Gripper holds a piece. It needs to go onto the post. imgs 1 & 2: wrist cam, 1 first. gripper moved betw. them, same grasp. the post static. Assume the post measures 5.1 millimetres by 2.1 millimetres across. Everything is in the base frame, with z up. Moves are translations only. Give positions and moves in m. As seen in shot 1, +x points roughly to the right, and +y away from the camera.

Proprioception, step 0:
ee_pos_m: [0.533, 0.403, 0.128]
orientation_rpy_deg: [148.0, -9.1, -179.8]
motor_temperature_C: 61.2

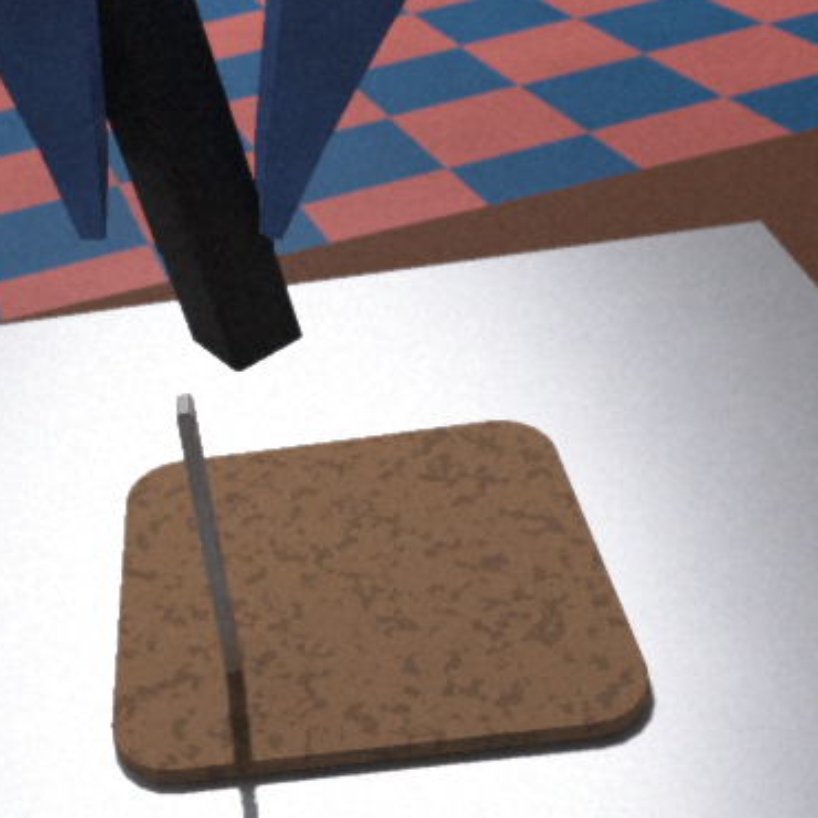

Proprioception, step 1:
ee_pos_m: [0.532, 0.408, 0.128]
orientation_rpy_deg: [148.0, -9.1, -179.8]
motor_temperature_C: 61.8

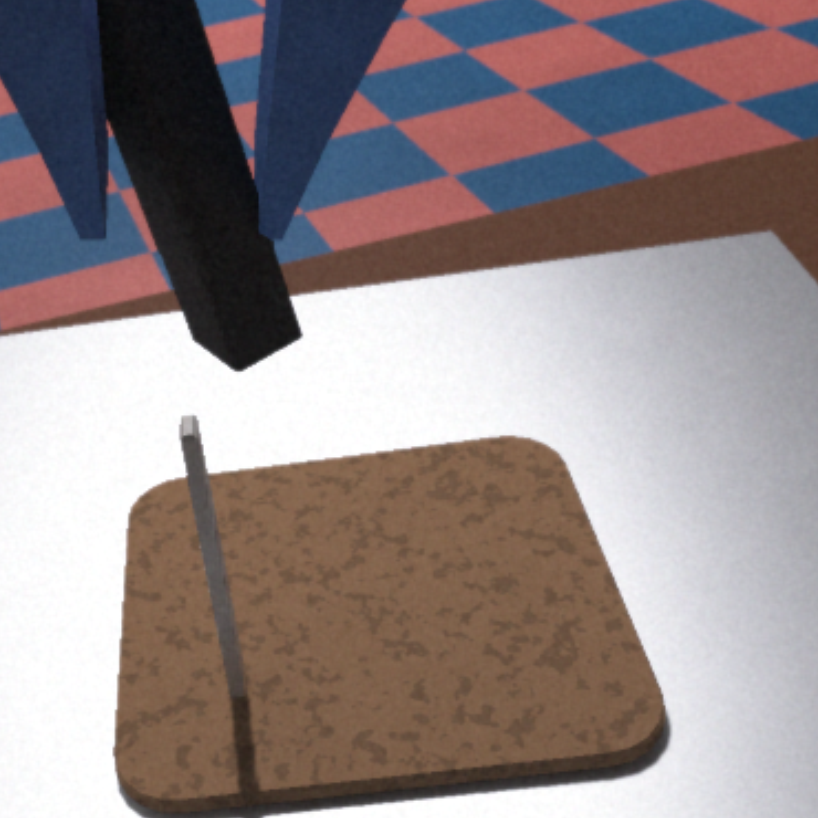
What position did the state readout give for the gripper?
[0.532, 0.408, 0.128]
